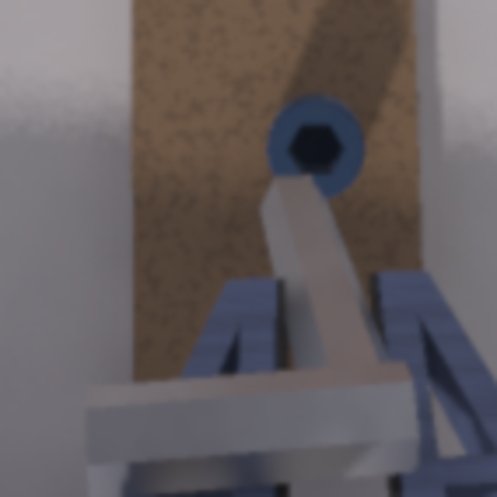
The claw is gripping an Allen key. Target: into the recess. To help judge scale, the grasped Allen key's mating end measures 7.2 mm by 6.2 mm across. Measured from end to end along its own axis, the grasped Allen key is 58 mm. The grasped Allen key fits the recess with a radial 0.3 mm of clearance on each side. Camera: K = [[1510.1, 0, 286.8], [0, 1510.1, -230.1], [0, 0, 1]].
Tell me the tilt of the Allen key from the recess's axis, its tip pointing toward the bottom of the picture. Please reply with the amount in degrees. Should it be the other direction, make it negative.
-6
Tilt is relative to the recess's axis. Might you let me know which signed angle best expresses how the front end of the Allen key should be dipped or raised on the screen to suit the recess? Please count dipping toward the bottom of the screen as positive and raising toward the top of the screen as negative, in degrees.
+6°
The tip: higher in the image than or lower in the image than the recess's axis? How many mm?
0.1 mm lower
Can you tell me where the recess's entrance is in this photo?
(315, 149)
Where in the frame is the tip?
(293, 204)
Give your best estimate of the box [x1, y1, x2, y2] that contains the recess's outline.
[288, 123, 343, 175]
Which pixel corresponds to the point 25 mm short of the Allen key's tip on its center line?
(317, 283)
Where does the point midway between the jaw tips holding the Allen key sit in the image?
(328, 301)
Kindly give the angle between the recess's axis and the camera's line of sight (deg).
7
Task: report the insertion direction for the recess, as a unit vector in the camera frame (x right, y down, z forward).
[0.01, 0.12, 0.99]
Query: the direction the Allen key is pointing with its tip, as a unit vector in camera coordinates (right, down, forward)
[-0.08, 0.01, 1.00]
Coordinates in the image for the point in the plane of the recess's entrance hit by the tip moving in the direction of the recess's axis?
(296, 150)
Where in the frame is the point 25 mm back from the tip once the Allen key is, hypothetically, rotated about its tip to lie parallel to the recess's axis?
(290, 251)
